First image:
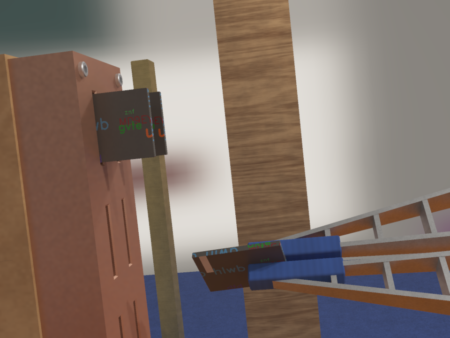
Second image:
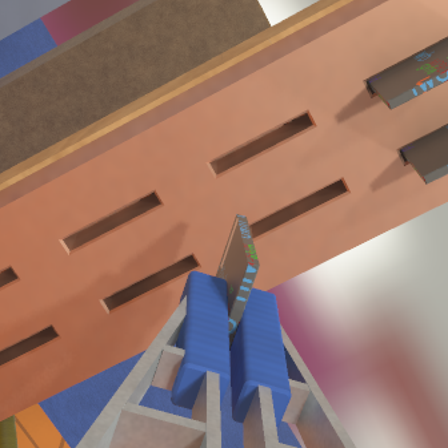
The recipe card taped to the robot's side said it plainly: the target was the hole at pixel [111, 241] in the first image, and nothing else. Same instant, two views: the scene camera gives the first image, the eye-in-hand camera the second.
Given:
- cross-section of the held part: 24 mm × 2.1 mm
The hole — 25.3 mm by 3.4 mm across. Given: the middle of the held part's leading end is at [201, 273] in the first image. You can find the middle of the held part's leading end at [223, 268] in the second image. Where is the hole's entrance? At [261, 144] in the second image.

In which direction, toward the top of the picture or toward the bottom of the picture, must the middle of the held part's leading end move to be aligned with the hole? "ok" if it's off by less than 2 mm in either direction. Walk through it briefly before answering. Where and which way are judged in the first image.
Leading end at [201, 273], hole at [111, 241]
Gap along the axis ≈ 28.7 mm
Pushed straight in, it lands at [127, 278]
Its miss has a component of 38.5 px toward the bottom of the picture
Scale that way ≈ 2.76 px/mm
Offset = 38.5 / 2.76 = 13.9 mm
So: up
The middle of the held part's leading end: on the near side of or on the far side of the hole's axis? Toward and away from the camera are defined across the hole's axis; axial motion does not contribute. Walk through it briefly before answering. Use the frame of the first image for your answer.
The first image: leading end at [201, 273], hole at [111, 241]
The second image: leading end at [223, 268], hole at [261, 144]
Let g be the gap along the axis, d the offset away from the first image's camera, and s the offset downward in the first image
s ≈ 14.0 mm
In the first image it looks 31.9 mm out along the axis: 0.94 g + 0.33 d - 0.01 s = 31.9
In the second image it looks 23.4 mm out along the axis: 0.27 g + 0.96 d + 0.08 s = 23.4
Solving: g = 28.8 mm, d = 15.1 mm
So: far side
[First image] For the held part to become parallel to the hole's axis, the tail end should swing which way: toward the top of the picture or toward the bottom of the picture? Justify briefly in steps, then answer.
Leading end at [201, 273]
10 mm back along its center line: [227, 269]
If it were straight, that would be at [228, 271]
The difference has a component of 1.6 px toward the top of the picture
At about 2.75 px/mm, that's 1.6 / 2.75 = 0.6 mm
Its tail end leans asin(0.6 / 10) = 3° that way, so its leading end points toward the bottom of the picture
So: down
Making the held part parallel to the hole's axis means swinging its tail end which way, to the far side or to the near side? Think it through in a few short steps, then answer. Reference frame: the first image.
If it were straight, the held part would be seen about 79° from end-on
It's seen about 75° from end-on
Its tail end leans 79 - 75 = 4° to the near side, so its leading end points to the far side
So: far side
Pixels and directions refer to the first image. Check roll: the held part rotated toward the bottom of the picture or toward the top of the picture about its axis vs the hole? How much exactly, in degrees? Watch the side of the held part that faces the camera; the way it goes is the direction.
43 degrees down
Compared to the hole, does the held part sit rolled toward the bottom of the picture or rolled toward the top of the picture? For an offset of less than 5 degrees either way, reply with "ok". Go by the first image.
down
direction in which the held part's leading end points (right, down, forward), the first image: [-0.97, 0.16, 0.19]
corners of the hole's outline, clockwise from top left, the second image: [209, 163], [307, 112], [313, 125], [216, 176]
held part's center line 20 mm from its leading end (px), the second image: [227, 303]
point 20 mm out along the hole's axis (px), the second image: [266, 170]
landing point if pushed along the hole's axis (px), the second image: [222, 219]
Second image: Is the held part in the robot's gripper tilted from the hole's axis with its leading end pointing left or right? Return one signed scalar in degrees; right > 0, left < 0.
-2
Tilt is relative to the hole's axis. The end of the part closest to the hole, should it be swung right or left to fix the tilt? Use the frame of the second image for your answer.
It should be swung right.
